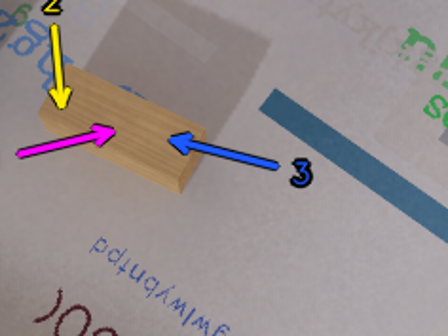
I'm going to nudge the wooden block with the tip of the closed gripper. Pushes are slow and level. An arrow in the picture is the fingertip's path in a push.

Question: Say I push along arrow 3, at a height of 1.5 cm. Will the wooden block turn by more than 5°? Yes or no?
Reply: No
